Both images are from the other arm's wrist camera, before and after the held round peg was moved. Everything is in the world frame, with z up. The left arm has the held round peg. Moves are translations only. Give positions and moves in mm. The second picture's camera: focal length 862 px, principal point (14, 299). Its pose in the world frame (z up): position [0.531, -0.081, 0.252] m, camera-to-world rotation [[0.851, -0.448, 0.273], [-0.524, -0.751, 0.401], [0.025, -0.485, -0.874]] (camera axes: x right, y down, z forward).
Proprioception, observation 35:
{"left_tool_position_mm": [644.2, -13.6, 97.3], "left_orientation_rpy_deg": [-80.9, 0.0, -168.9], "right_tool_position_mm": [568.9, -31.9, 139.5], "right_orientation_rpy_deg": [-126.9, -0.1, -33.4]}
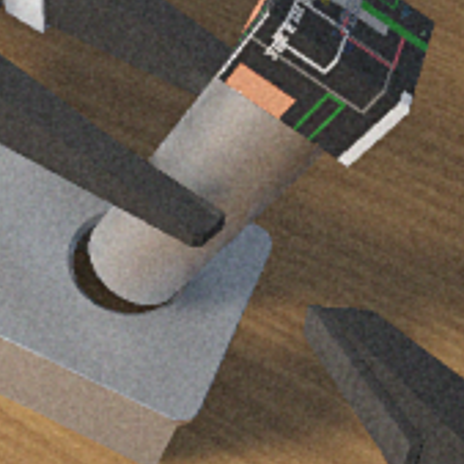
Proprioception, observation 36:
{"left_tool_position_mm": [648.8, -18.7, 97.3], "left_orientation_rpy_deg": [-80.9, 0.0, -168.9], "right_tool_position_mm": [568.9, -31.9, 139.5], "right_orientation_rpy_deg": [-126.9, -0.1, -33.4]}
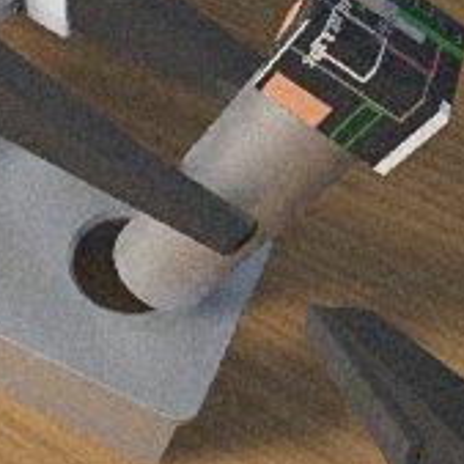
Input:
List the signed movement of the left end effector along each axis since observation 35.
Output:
[4.6, -5.1, 0.0]

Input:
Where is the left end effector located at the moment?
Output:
[648.8, -18.7, 97.3]
